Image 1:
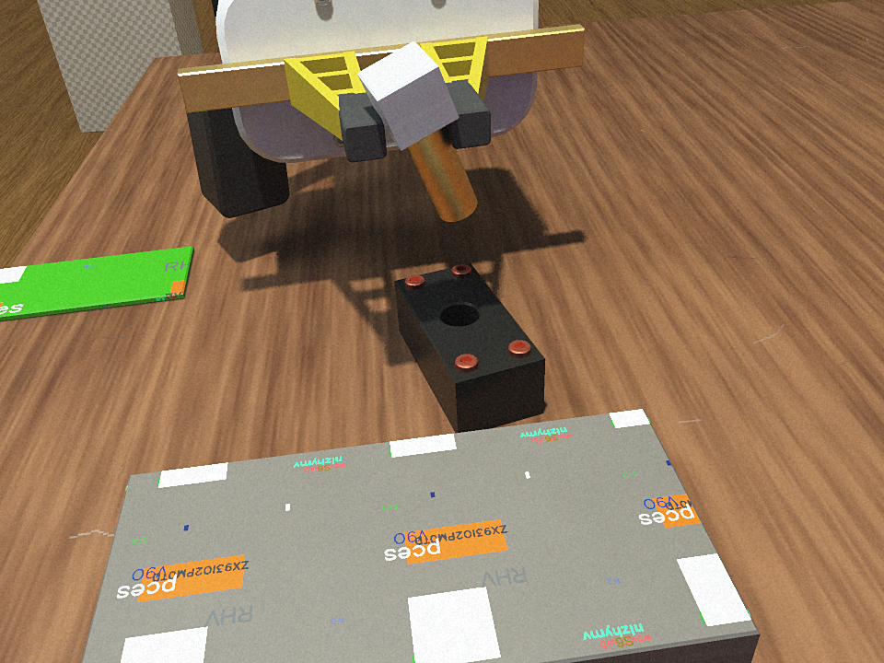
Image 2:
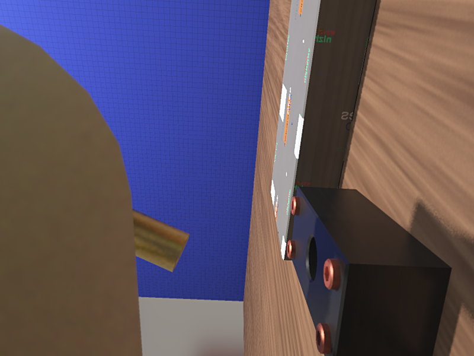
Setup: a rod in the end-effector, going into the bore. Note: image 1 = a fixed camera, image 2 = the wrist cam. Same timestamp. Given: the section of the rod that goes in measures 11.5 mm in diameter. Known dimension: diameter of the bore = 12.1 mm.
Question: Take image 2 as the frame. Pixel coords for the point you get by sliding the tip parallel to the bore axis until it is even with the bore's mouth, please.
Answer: (310, 258)
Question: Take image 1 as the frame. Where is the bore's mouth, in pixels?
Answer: (459, 313)
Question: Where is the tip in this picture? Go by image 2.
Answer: (181, 252)
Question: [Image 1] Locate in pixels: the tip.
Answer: (457, 207)
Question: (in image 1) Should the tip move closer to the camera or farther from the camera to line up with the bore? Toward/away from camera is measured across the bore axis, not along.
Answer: farther
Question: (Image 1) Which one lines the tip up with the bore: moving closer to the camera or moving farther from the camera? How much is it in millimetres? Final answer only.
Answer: farther, 1 mm
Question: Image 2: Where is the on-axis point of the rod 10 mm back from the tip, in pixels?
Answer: (148, 238)
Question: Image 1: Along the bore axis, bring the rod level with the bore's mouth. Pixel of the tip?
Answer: (462, 315)
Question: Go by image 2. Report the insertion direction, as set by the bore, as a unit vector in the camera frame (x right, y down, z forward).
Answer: [1.00, 0.05, 0.02]
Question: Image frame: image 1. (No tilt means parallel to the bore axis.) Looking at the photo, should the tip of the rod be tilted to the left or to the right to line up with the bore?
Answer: To the left.
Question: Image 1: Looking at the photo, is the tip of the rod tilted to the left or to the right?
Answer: To the right.
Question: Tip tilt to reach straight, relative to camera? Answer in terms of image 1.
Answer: 13° toward the camera.
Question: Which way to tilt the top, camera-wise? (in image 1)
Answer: Away from the camera.
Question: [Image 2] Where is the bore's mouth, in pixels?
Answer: (311, 258)
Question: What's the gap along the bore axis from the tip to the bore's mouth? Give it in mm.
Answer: 37 mm
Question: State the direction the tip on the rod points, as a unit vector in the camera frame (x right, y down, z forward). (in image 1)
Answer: [0.35, 0.61, 0.71]
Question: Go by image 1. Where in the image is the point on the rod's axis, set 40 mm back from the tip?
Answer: (404, 87)
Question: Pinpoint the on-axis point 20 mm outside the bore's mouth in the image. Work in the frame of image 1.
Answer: (456, 257)
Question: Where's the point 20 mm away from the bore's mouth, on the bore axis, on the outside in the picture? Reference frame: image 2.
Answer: (240, 255)
